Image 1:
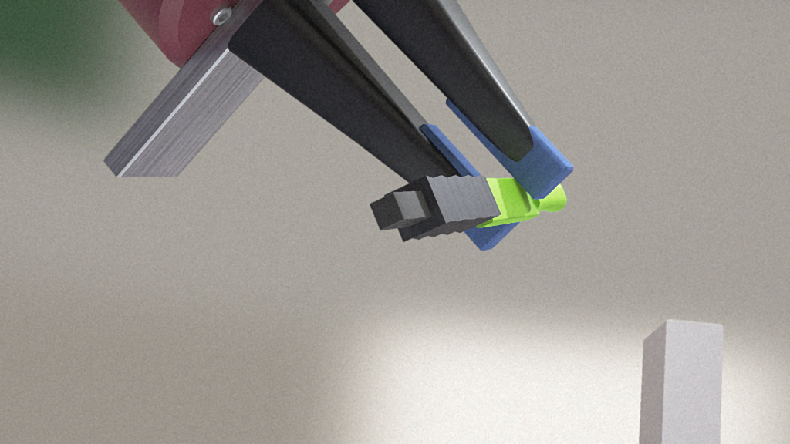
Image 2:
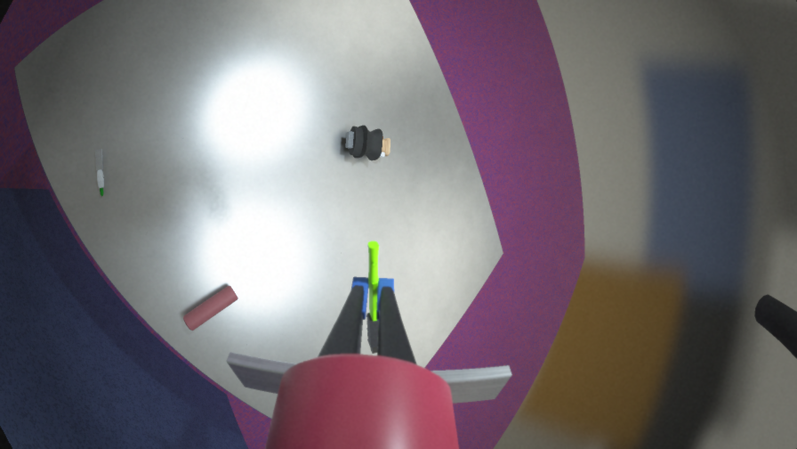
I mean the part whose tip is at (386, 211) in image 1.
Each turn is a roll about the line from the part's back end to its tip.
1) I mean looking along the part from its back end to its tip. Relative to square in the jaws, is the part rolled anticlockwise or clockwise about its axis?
Anticlockwise
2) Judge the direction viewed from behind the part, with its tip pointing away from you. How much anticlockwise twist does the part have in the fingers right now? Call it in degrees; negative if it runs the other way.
19.9
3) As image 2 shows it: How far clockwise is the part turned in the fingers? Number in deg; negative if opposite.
-19.9
